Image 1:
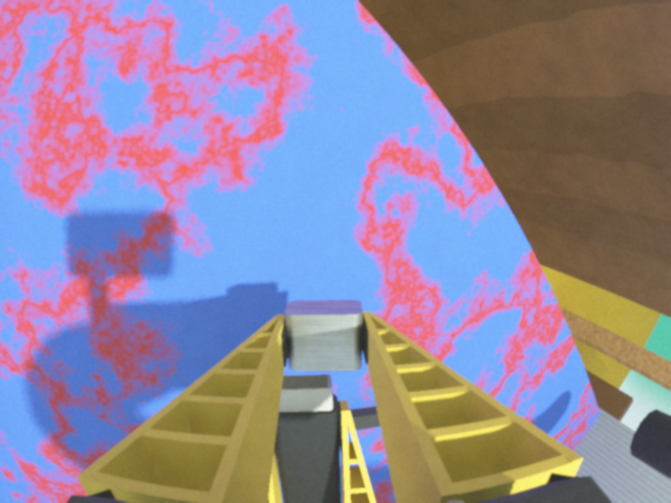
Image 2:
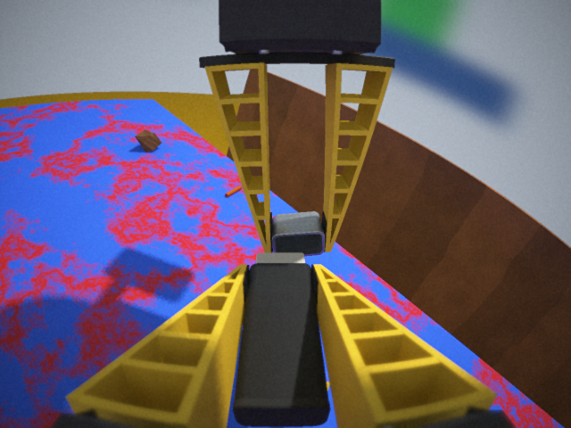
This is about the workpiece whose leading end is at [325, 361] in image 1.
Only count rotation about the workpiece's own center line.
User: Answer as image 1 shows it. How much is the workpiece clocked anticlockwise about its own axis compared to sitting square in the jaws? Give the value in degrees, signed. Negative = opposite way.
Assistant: -4

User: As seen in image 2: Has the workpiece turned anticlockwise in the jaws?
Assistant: yes

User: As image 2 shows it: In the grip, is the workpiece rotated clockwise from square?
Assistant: no

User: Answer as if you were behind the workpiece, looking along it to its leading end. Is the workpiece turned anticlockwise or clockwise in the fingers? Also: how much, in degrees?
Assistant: clockwise, 4°

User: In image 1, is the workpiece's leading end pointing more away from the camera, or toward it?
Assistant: away
